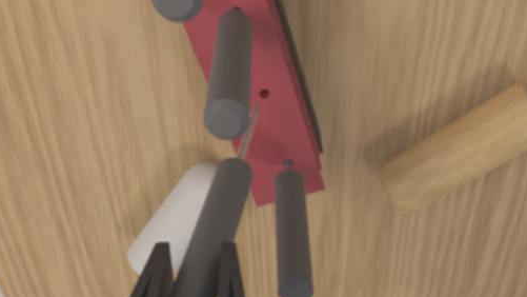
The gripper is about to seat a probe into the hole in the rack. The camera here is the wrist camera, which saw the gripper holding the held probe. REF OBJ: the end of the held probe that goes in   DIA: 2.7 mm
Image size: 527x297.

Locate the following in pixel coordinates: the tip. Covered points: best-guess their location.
[258, 102]
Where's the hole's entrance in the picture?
[264, 93]
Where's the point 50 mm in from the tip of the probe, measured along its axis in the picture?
[226, 199]
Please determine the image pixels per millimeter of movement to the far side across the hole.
2.6
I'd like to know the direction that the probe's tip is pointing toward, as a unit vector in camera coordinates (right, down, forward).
[0.18, -0.70, 0.69]
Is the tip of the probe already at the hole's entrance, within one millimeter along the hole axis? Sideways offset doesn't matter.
no
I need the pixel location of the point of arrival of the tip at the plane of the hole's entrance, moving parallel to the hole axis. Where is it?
[259, 86]
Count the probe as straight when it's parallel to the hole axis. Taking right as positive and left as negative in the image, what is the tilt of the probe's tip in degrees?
10.2°
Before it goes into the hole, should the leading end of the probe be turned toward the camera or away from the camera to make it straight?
away
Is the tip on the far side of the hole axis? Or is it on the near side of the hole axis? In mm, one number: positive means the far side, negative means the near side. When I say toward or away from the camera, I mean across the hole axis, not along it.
-2.6
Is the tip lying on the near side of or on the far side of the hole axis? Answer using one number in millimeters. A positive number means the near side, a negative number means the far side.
2.6
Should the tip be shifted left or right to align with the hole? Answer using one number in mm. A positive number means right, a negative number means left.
1.9
